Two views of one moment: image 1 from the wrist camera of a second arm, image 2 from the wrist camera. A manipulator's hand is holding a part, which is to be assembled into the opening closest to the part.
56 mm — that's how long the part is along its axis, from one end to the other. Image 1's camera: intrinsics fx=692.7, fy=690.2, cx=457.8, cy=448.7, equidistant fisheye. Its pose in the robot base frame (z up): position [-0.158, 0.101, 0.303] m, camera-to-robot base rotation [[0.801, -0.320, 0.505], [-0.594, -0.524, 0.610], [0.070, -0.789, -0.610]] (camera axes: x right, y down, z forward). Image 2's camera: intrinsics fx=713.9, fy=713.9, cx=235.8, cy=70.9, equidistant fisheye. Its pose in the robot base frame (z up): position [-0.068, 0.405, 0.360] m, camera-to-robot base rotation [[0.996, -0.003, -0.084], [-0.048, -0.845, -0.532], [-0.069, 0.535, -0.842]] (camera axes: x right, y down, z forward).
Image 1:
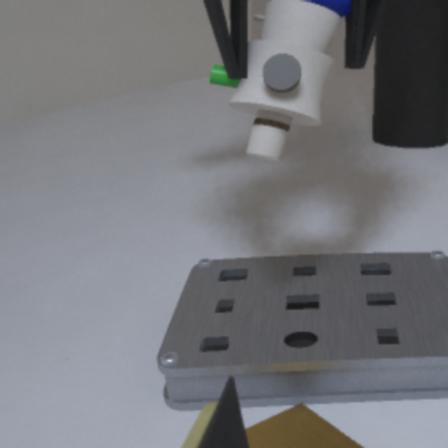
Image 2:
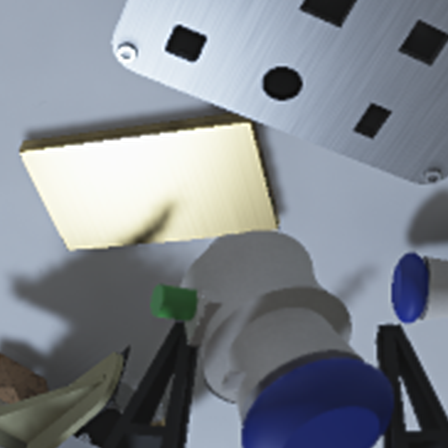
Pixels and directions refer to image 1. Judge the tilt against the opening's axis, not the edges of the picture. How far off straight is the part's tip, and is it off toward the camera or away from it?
19°, toward the camera
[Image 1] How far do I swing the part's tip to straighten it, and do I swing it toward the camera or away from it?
19°, away from the camera
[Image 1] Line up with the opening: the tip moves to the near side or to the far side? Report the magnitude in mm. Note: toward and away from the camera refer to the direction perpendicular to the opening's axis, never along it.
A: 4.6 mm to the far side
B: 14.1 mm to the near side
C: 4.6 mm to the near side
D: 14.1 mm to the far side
A
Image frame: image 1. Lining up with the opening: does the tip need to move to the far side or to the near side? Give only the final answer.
far side
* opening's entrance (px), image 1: [301, 339]
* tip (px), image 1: [263, 157]
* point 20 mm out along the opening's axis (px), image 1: [298, 286]
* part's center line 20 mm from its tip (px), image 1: [280, 93]
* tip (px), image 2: [228, 253]
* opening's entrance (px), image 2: [282, 83]
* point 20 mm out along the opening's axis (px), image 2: [280, 125]
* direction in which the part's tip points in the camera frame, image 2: [-0.29, -0.33, 0.90]
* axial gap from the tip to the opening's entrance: 65.4 mm
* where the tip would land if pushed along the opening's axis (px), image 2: [246, 85]
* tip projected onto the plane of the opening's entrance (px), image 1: [274, 348]
